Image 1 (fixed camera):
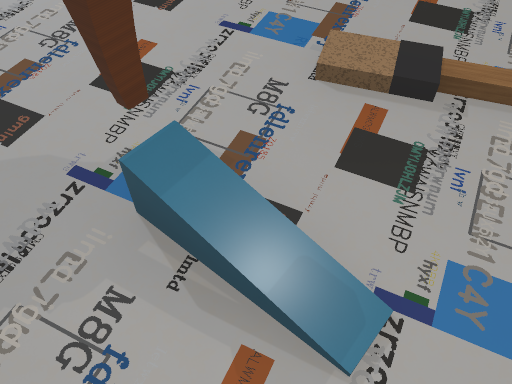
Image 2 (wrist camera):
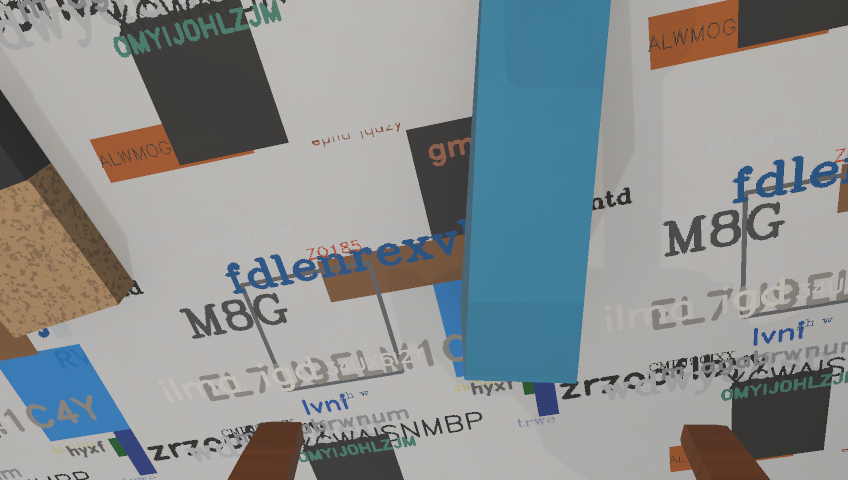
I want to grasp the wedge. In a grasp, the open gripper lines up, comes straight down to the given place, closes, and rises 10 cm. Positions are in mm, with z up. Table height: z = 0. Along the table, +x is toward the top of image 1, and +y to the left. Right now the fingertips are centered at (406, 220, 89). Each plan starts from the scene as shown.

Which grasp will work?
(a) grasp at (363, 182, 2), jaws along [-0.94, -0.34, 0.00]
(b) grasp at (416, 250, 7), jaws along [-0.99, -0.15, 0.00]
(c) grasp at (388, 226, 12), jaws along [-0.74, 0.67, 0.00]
(c)
